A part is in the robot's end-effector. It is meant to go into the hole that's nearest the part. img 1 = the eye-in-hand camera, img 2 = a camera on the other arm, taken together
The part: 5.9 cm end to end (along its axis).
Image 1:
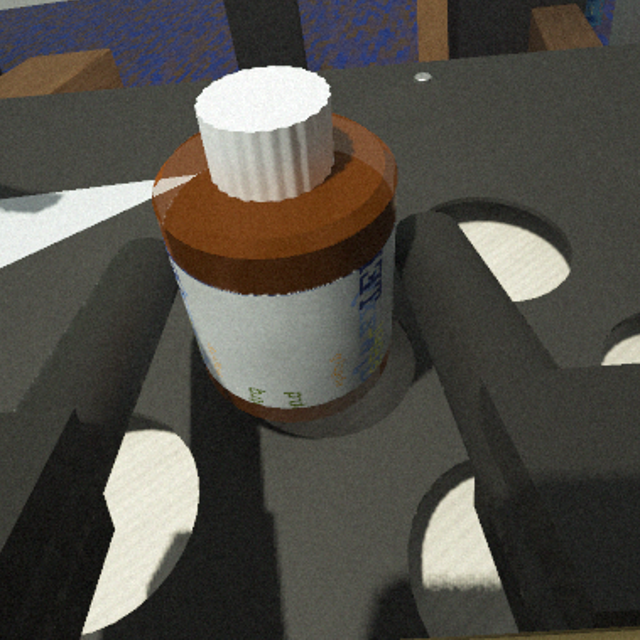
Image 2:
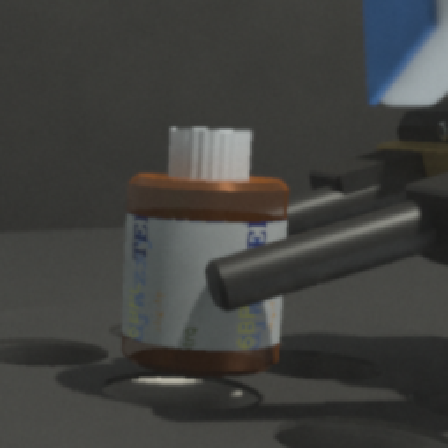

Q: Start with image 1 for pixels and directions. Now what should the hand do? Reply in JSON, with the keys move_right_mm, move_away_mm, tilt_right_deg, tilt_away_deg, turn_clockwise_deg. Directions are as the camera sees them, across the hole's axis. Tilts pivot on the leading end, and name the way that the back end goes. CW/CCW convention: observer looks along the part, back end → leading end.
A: {"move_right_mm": 5.7, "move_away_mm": 2.9, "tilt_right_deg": 0, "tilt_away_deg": 0, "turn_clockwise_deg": 0}
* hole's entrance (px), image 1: (323, 354)
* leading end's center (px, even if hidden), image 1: (297, 343)
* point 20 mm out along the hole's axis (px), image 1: (318, 296)
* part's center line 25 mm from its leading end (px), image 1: (285, 262)
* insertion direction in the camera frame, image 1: [0.10, 0.74, 0.66]
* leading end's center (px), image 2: (198, 361)
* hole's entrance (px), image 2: (180, 389)
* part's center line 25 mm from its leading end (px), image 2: (203, 265)
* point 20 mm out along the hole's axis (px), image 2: (183, 315)
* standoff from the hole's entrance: 9 mm
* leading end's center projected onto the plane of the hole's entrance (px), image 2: (196, 395)
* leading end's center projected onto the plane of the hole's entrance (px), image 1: (300, 367)
